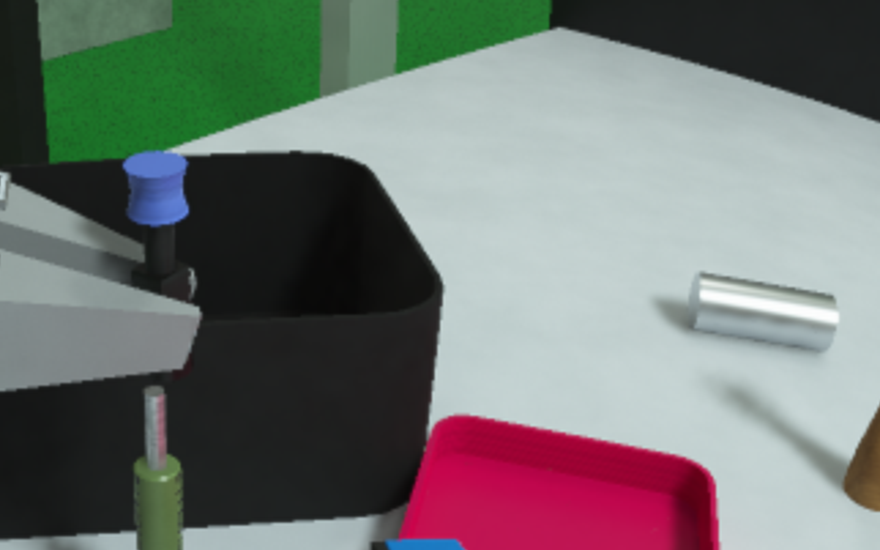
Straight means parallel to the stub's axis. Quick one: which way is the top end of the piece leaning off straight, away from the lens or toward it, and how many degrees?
Toward the lens, 4.7°

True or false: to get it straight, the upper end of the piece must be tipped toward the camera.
False

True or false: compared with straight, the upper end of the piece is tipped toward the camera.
True

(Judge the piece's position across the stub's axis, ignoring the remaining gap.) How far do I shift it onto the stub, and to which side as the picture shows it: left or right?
3.1 mm to the left
